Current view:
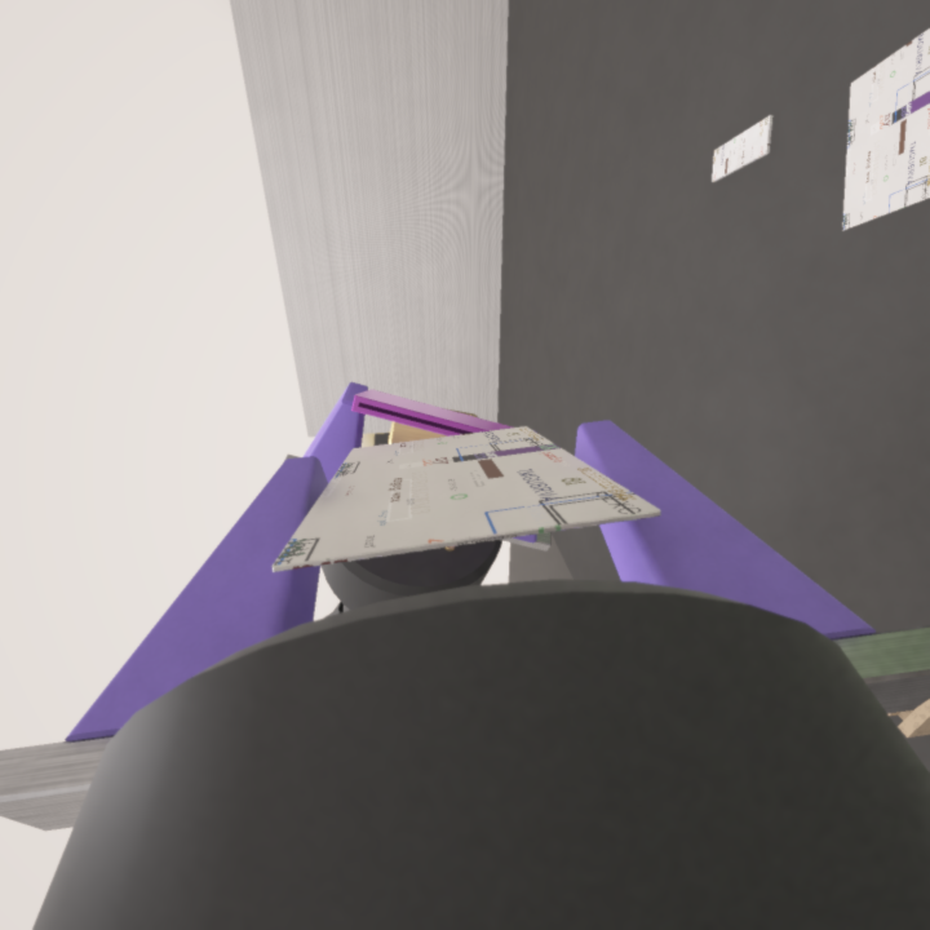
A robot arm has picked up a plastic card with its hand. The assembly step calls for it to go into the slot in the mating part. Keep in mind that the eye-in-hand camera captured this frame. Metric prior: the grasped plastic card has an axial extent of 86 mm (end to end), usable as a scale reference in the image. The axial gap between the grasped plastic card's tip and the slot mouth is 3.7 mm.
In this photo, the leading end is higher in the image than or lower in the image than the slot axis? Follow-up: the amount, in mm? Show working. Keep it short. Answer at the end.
Leading end at x=440, y=438, slot at x=443, y=426
Gap along the axis ≈ 3.7 mm
Pushed straight in, it lands at x=440, y=436
Its miss has a component of 9.9 px toward the bottom of the picture
Scale that way ≈ 3.14 px/mm
Offset = 9.9 / 3.14 = 3.2 mm
Final answer: 3.2 mm lower
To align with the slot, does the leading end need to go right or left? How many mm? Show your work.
Leading end at x=440, y=438, slot at x=443, y=426
Gap along the axis ≈ 3.7 mm
Pushed straight in, it lands at x=440, y=436
Its miss has a component of 2.8 px left
Scale that way ≈ 3.16 px/mm
Offset = 2.8 / 3.16 = 0.9 mm
Final answer: 0.9 mm right
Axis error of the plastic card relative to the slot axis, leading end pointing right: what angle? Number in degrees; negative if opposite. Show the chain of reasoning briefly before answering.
Leading end at x=440, y=438
50 mm back along its center line: x=452, y=477
If it were straight, that would be at x=440, y=474
The difference has a component of 12.8 px right
At about 4.79 px/mm, that's 12.8 / 4.79 = 2.7 mm
Its rear end leans asin(2.7 / 50) = 3° that way, so its leading end points left
Final answer: -3
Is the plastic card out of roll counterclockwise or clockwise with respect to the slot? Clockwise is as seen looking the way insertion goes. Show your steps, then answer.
Across its leading end, its midline runs from x=357, y=449 to x=521, y=428
Matched to the slot, that would run from x=358, y=417 to x=518, y=458
So it's rolled about 22° counterclockwise
Final answer: counterclockwise
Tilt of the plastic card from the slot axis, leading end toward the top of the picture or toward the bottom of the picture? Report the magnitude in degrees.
1° up
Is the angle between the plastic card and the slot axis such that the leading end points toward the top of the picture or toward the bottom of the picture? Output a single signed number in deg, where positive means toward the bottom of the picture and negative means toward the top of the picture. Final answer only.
-1
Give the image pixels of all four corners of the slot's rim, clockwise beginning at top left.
x=361, y=402, x=523, y=445, x=522, y=450, x=360, y=407
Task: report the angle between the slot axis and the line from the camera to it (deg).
7
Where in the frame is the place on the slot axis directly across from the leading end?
x=443, y=428
